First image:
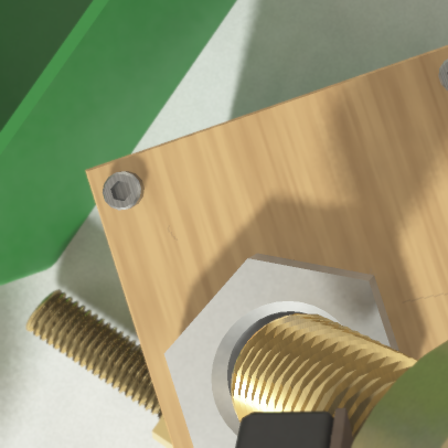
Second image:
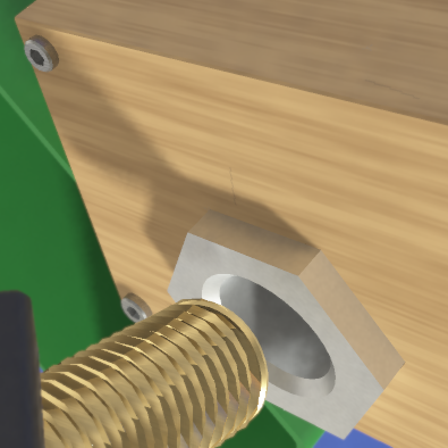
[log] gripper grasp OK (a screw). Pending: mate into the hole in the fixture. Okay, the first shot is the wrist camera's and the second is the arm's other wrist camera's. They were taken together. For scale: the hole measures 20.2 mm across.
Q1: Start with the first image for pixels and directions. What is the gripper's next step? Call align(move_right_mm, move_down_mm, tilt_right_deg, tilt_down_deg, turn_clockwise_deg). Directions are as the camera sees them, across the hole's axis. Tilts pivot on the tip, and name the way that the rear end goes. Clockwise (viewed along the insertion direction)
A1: align(-3.5, 2.6, -31, 1, 0)
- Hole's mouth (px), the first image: (286,376)
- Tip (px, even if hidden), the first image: (292,377)
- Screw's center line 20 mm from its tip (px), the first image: (340,407)
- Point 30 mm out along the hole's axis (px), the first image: (234,433)
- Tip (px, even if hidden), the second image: (211,362)
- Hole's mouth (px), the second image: (265,336)
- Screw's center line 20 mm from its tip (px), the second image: (136,407)
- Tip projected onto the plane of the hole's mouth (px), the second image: (253,314)
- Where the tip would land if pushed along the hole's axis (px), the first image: (307,360)
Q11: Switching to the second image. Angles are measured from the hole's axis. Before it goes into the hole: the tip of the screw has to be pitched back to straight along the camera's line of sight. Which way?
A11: Toward the lens
